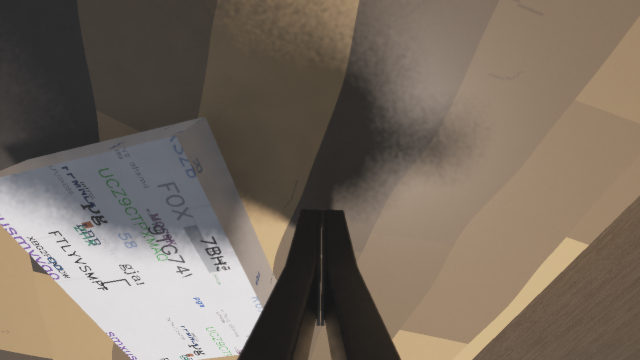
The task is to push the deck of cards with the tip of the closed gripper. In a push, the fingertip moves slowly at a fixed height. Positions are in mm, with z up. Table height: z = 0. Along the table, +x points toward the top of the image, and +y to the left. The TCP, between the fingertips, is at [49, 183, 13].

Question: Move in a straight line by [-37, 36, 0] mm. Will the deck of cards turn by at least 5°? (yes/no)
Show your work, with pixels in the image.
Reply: The push goes from [321, 235] to [234, 304].
In the image, it goes mostly left.
The center of mass is at [166, 262]. Projected to the push's height, it's at [161, 269].
The push's line passes below the center of mass.
Pushing left, below the center of mass, turns it clockwise.
Answer: yes

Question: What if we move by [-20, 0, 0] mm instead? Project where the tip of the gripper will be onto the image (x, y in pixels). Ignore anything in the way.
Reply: [321, 276]

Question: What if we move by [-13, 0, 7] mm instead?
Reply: [321, 278]

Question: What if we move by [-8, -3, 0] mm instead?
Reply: [329, 253]

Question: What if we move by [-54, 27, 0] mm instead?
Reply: [260, 331]

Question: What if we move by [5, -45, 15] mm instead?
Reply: [478, 258]
